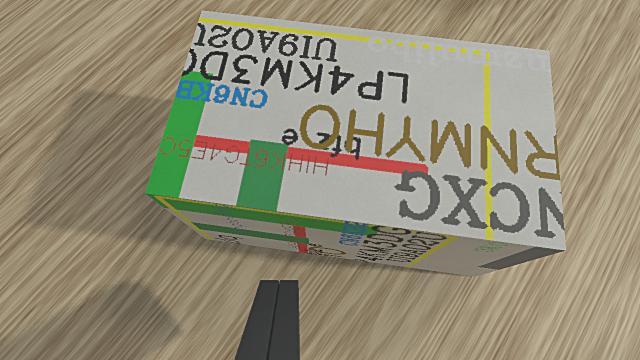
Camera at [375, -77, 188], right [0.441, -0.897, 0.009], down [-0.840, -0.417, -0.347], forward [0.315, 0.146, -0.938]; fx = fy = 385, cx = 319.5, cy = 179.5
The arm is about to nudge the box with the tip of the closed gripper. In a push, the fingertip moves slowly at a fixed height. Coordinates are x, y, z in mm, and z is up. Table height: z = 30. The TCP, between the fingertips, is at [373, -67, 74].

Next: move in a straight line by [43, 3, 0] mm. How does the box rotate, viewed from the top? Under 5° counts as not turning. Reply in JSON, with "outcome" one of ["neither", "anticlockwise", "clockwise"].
{"outcome": "neither"}

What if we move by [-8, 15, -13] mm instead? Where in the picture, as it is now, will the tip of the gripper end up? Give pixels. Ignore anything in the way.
[230, 316]

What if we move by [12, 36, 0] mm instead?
[194, 219]
